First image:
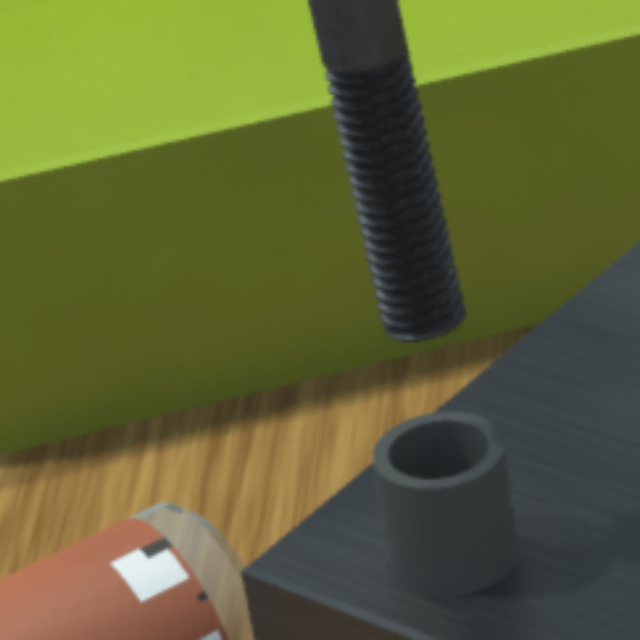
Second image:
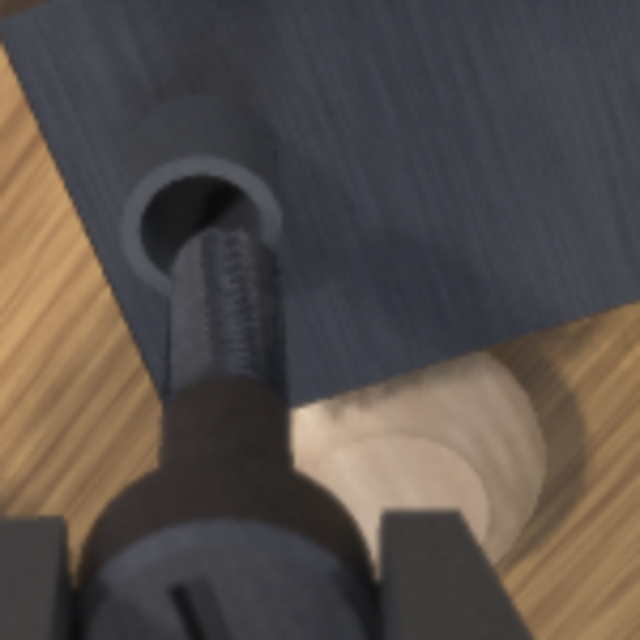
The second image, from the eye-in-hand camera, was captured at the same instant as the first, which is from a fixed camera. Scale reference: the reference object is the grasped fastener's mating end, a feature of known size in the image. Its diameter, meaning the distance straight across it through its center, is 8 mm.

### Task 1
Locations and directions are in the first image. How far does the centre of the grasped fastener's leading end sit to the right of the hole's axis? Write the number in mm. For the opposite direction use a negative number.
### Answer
0.5

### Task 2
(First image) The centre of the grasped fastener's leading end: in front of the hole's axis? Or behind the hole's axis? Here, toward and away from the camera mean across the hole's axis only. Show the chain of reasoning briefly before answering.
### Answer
The first image: tip at [425, 323], hole at [438, 449]
The second image: tip at [226, 276], hole at [201, 231]
Let g be the gap along the axis, d the offset away from the first image's camera, and s the offset to the right in the first image
s ≈ 0.5 mm
In the first image it looks 11.7 mm out along the axis: 0.82 g + 0.57 d = 11.7
In the second image it looks 3.2 mm out along the axis: 0.44 g - 0.8 d + 0.41 s = 3.2
Solving: g = 12.2 mm, d = 3.0 mm
=> behind

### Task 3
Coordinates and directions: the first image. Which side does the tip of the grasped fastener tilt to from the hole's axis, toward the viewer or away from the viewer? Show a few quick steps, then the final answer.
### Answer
Tip at [425, 323]
30 mm back along its center line: [357, 22]
If it were straight, that would be at [383, 33]
The difference has a component of 16.5 px away from the viewer
At about 5.17 px/mm, that's 16.5 / 5.17 = 3.2 mm
Its rear end leans asin(3.2 / 30) = 6° that way, so its tip points toward the viewer
=> toward
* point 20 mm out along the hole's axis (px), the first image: [411, 267]
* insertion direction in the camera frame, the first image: [0.11, 0.83, 0.54]
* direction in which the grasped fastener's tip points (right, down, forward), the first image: [0.19, 0.87, 0.45]
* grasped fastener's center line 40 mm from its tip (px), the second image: [225, 539]
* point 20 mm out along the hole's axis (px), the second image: [201, 361]
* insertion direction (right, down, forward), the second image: [-0.02, -0.58, 0.82]
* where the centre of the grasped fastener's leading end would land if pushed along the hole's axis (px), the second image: [224, 202]
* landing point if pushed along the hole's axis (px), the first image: [440, 431]
